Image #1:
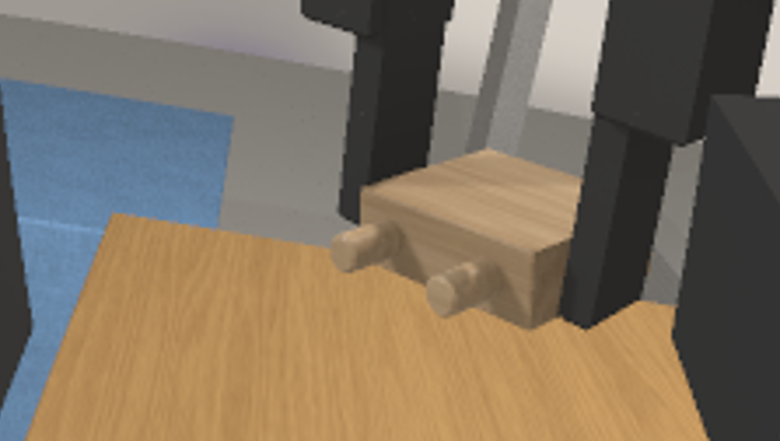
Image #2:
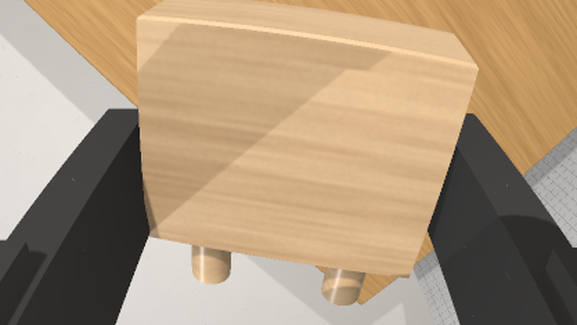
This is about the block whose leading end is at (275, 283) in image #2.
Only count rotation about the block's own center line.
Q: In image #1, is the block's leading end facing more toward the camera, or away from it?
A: toward
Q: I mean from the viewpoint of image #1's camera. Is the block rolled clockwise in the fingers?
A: no
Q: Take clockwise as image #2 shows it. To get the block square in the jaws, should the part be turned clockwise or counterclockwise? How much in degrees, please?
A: 6° counterclockwise
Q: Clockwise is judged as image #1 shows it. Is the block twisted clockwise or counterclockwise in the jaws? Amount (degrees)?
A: 6° counterclockwise
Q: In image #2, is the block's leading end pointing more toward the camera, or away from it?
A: away
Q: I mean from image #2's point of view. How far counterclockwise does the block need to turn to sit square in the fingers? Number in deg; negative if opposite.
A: 6
